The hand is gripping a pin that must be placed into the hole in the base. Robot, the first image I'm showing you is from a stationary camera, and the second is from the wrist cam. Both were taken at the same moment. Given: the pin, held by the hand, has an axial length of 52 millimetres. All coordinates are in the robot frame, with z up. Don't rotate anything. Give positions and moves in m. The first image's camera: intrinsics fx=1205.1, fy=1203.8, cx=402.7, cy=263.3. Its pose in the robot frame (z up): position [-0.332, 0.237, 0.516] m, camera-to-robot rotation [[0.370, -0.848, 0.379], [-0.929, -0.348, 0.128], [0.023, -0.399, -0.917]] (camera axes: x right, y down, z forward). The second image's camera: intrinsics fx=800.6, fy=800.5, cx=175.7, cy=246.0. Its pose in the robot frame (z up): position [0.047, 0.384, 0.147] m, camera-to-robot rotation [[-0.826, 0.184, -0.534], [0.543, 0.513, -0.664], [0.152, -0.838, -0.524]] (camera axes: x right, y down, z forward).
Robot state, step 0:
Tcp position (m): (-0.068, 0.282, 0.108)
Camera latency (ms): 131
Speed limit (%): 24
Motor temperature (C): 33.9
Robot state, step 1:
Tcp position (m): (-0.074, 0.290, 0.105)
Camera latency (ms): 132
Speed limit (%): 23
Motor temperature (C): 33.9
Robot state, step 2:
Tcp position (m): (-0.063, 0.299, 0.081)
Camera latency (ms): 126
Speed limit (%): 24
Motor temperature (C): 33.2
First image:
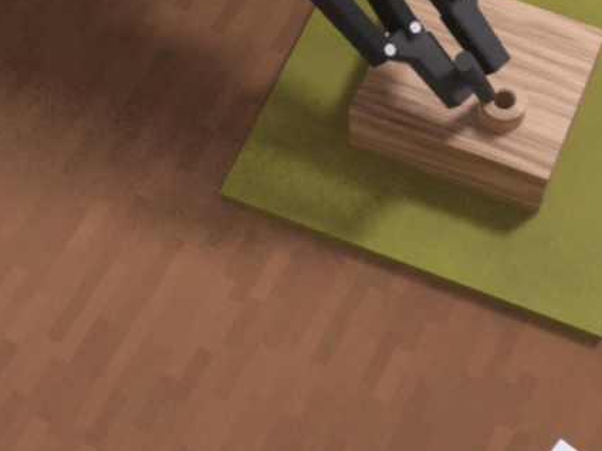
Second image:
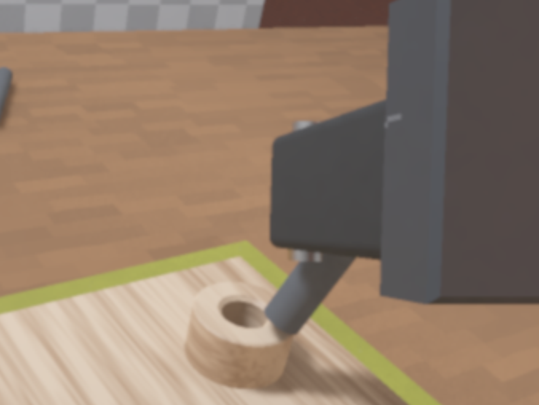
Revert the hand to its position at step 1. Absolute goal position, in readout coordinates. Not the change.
(-0.074, 0.290, 0.105)

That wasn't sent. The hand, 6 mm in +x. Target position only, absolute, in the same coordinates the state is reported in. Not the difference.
(-0.057, 0.299, 0.081)

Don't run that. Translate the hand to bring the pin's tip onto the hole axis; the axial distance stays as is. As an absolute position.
(-0.061, 0.291, 0.081)
